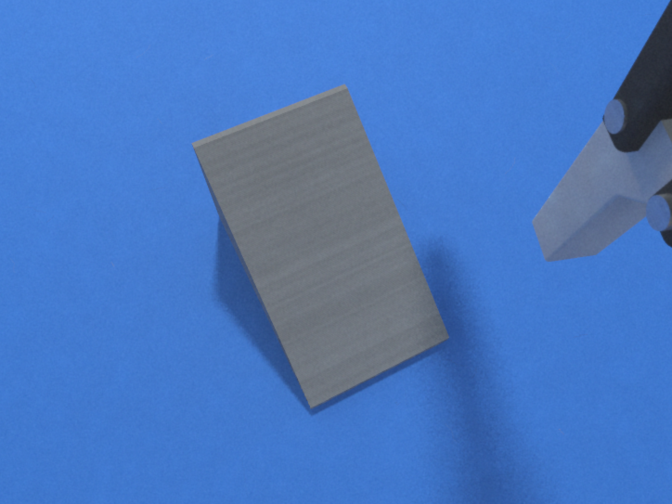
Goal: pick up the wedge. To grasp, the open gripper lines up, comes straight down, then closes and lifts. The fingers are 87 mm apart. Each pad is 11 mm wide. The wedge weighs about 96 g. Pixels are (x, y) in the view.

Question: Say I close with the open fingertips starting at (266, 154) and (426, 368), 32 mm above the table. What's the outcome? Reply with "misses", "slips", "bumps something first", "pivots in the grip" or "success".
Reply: bumps something first
